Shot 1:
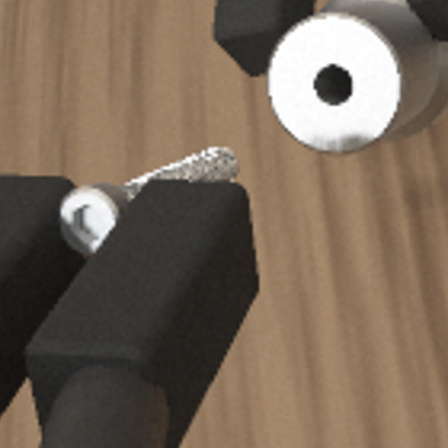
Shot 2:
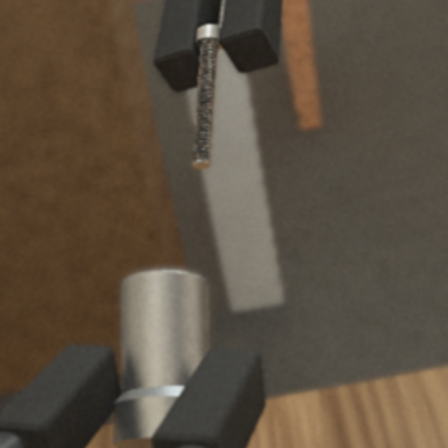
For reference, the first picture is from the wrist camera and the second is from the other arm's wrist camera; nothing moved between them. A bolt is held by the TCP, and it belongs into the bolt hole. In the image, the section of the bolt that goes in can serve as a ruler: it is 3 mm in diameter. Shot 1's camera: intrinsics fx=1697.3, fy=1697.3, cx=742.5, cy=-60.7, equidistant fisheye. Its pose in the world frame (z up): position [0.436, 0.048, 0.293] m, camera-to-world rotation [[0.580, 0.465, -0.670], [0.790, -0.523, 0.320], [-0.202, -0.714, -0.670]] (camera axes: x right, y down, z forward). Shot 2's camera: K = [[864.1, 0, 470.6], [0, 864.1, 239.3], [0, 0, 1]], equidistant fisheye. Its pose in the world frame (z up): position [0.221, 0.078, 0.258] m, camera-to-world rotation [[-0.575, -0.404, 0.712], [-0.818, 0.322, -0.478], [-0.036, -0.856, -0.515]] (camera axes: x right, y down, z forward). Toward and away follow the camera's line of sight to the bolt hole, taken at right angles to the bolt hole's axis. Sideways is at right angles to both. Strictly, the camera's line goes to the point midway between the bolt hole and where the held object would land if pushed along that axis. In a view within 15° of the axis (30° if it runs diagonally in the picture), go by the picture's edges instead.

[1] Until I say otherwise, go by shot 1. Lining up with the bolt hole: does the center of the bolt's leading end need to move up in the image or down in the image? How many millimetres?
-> up, 1.6 mm
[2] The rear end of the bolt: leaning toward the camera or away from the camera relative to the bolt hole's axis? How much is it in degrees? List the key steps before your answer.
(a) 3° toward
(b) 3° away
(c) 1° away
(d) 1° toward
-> Tip at (222, 165)
20 mm back along its center line: (111, 213)
If it were straight, that would be at (127, 216)
The difference has a component of 14.0 px away from the camera
At about 13.44 px/mm, that's 14.0 / 13.44 = 1.0 mm
Its rear end leans asin(1.0 / 20) = 3° that way, so its tip points toward the camera
Answer: b
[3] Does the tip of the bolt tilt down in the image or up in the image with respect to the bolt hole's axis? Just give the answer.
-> down
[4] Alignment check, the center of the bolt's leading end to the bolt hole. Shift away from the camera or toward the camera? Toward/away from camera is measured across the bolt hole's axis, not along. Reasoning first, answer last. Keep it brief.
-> Shot 1: tip at (222, 165), bolt hole at (333, 85)
Shot 2: tip at (201, 165), bolt hole at (164, 282)
Let g be the gap along the axis, d the offset away from shot 1's camera, and s the offset downward in shot 1
s ≈ 1.6 mm
In shot 1 it looks 10.6 mm out along the axis: 0.29 g + 0.96 d - 0.02 s = 10.6
In shot 2 it looks 17.4 mm out along the axis: 0.96 g + 0.02 d - 0.3 s = 17.4
Solving: g = 18.5 mm, d = 5.5 mm
Answer: toward
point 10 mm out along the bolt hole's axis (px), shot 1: (302, 100)
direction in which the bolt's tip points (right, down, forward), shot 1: [0.08, -0.04, 1.00]
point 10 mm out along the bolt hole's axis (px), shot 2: (163, 216)
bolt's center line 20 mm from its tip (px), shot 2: (209, 50)
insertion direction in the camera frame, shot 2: [0.12, 0.94, -0.32]
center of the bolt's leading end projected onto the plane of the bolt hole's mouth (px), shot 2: (203, 285)
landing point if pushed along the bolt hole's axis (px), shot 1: (288, 129)
